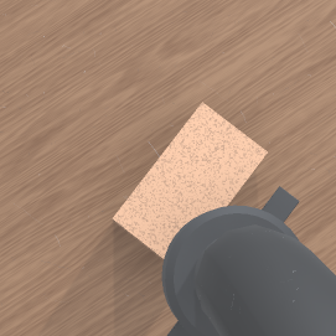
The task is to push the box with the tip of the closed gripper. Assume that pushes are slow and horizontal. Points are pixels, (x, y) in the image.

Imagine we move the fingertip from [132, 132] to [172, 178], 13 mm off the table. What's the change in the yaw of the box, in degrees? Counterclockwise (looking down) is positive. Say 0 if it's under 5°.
0
